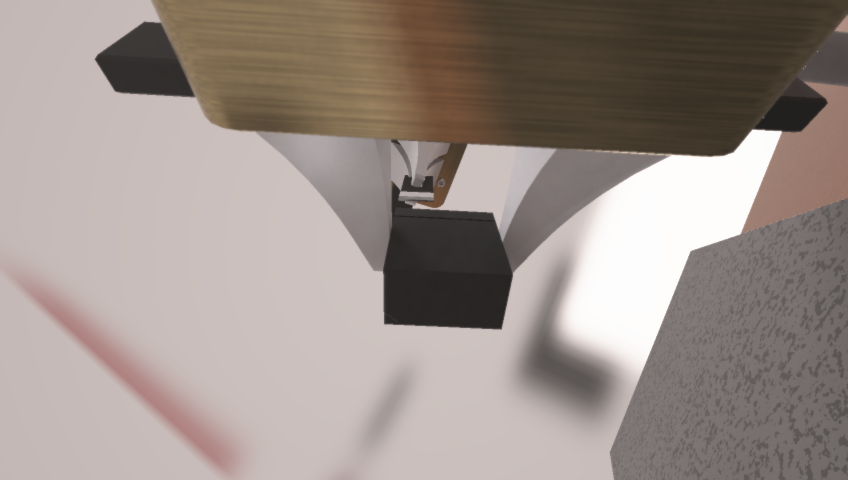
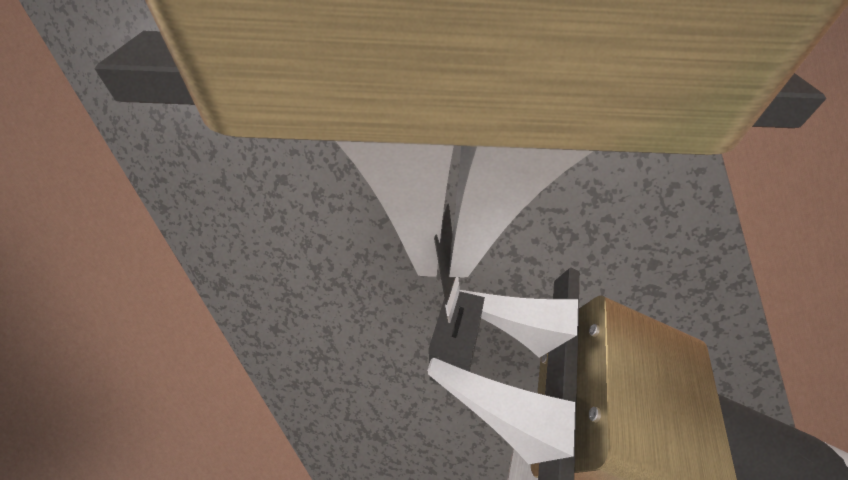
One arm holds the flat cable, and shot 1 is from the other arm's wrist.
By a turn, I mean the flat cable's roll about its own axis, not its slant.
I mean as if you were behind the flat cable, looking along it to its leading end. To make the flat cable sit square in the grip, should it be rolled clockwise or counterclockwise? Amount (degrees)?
16° counterclockwise

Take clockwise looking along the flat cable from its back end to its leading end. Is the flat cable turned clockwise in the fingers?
yes

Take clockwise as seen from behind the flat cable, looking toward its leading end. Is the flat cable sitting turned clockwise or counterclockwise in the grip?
clockwise
